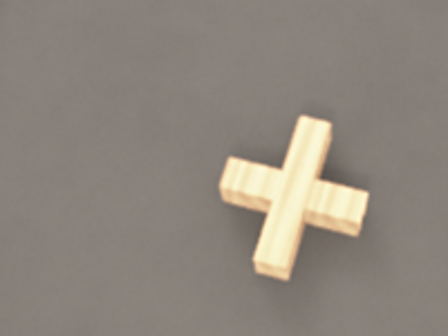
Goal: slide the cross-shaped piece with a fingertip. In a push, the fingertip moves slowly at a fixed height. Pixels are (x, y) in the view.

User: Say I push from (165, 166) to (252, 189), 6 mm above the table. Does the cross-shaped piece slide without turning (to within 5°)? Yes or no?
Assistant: Yes
